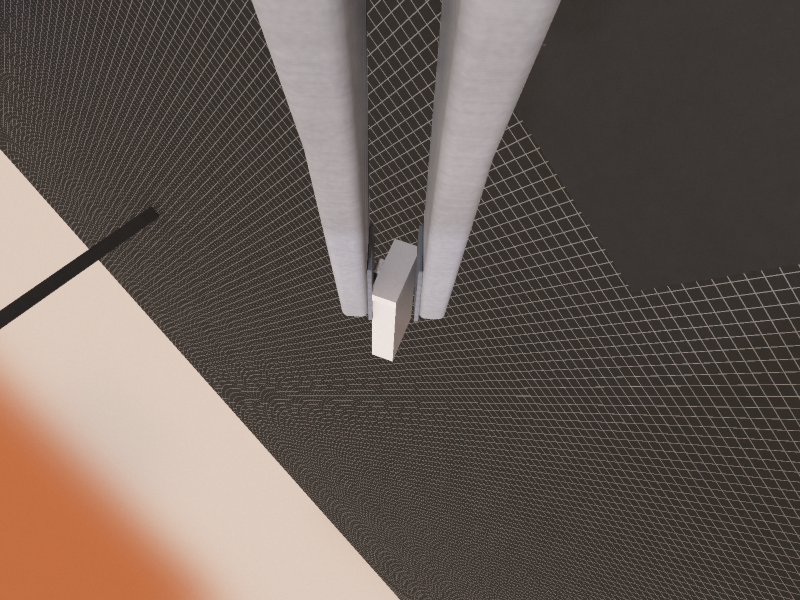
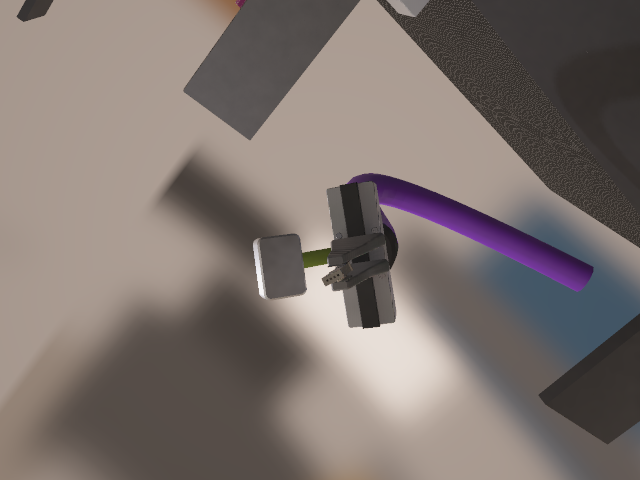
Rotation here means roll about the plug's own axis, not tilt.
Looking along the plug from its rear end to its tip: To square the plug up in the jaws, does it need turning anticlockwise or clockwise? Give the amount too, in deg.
anticlockwise, 19°
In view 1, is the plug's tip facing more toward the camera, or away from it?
away
